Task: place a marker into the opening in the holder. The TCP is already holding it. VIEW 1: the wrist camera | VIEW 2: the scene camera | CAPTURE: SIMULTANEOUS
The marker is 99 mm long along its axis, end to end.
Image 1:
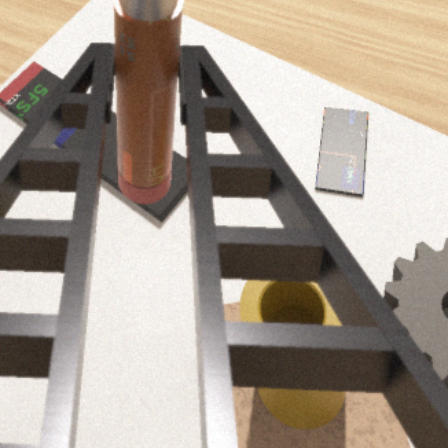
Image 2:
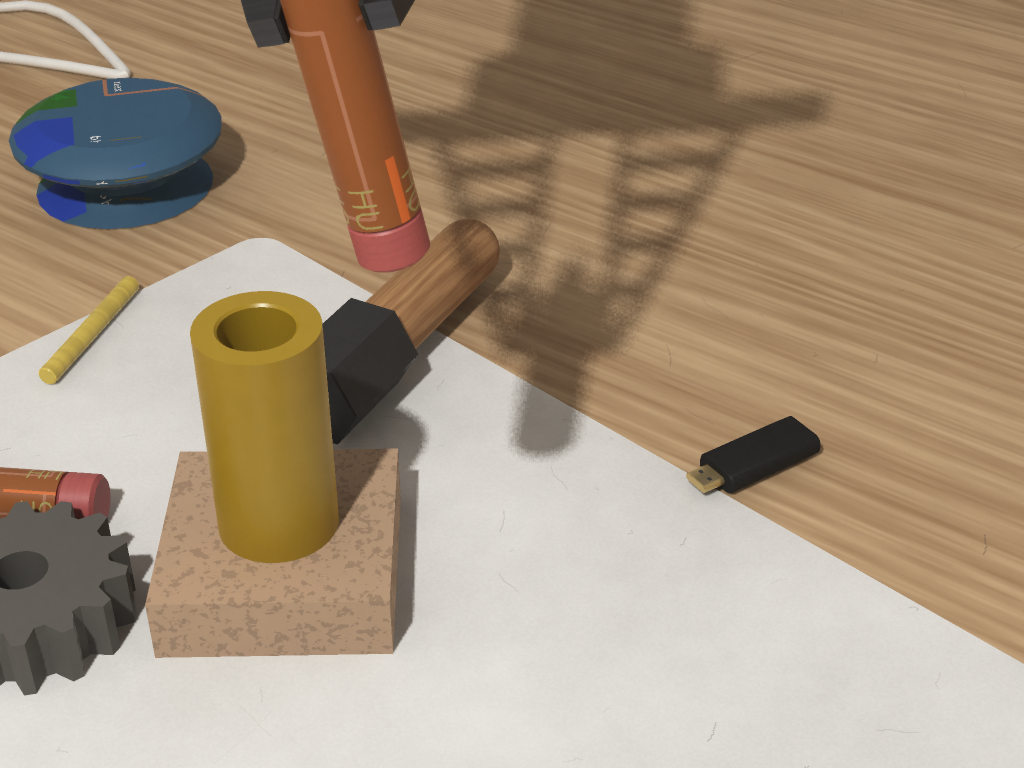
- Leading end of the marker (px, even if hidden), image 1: (144, 181)
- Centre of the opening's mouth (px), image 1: (291, 309)
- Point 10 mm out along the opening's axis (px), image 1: (290, 294)
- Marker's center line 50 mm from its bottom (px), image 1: (146, 70)
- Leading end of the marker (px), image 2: (394, 255)
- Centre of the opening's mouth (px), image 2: (256, 326)
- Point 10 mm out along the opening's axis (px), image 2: (252, 289)
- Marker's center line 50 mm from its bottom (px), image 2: (329, 21)
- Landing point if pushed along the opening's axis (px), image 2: (402, 396)
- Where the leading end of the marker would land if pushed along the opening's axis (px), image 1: (165, 239)
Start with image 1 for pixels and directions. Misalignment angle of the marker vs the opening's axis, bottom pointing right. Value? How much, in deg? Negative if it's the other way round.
-11
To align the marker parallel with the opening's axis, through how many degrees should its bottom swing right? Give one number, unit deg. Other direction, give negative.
11
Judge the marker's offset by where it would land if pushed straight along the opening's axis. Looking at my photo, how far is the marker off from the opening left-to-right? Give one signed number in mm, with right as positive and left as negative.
-31.9 mm
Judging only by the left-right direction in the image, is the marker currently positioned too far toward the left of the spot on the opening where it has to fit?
Yes
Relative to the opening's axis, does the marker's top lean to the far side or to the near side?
Near side
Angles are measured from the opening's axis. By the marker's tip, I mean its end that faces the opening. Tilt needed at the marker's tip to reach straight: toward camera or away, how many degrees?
Toward, 2°
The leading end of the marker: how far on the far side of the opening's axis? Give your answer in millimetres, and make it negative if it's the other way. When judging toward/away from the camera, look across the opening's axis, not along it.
29.0
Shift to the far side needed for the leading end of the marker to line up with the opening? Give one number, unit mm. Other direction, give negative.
-29.0
